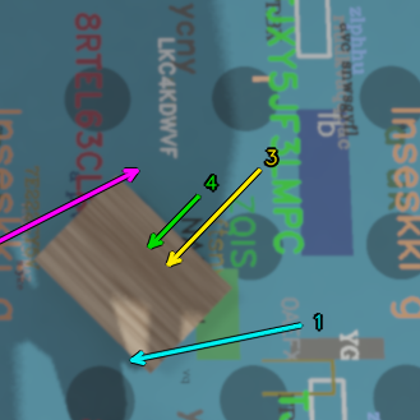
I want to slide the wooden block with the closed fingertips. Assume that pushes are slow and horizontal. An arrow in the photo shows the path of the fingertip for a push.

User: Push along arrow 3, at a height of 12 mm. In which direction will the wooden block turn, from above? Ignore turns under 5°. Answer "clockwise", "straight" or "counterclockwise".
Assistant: clockwise
